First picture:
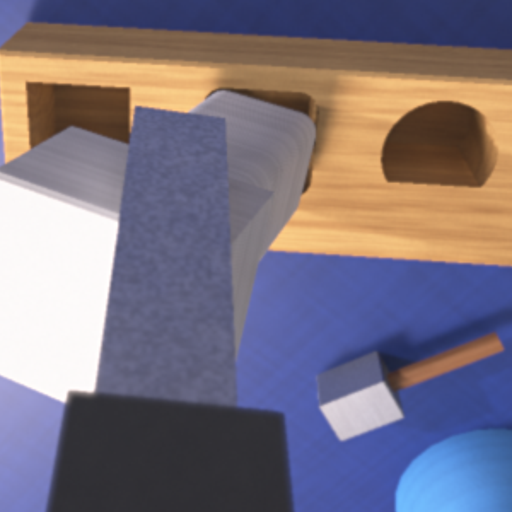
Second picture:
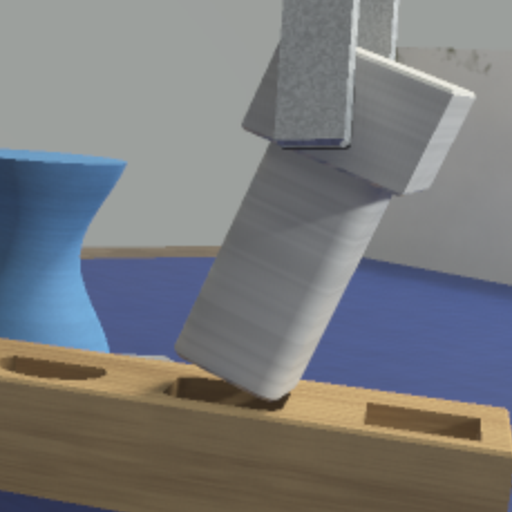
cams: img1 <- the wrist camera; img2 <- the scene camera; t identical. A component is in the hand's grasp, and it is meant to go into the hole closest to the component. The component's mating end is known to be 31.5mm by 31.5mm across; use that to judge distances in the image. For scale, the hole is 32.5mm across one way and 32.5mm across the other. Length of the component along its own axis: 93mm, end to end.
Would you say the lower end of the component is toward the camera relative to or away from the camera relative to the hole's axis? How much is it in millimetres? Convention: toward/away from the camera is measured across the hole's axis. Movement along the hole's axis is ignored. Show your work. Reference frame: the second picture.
The second picture: tip at (233, 370), hole at (227, 392)
The first picture: tip at (254, 153), hole at (258, 144)
Let g be the gap along the axis, d the offset away from the second picture's camera, and s the offset to the right in the second picture
s ≈ 1.0 mm
In the second picture it looks 6.5 mm out along the axis: 0.98 g + 0.21 d = 6.5
In the first picture it looks 2.5 mm out along the axis: 0.38 g + 0.92 d + 0.06 s = 2.5
Solving: g = 6.7 mm, d = -0.1 mm
=> Toward, 0.1 mm
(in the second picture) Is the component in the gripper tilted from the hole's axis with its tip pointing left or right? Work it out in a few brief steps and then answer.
Tip at (233, 370)
50 mm back along its center line: (312, 208)
If it were straight, that would be at (254, 193)
The difference has a component of 58.9 px right
At about 3.82 px/mm, that's 58.9 / 3.82 = 15.4 mm
Its back end leans asin(15.4 / 50) = 18° that way, so its tip points left
=> Left
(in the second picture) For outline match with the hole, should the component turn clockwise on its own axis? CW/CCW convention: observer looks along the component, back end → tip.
No
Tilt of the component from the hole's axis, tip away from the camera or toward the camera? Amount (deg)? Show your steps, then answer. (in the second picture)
If it were straight, the component would be seen about 79° from end-on
It's seen about 76° from end-on
Its back end leans 79 - 76 = 3° toward the camera, so its tip points away from the camera
=> Away, 3 degrees
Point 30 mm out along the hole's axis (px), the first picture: (257, 189)
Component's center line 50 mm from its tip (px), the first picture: (183, 224)
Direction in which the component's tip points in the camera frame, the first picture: [0.36, -0.37, 0.86]
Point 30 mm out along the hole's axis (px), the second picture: (239, 288)
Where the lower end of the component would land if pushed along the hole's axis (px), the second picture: (231, 393)
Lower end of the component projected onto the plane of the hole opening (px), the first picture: (254, 144)
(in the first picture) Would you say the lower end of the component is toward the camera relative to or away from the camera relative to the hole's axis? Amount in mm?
0.0 mm
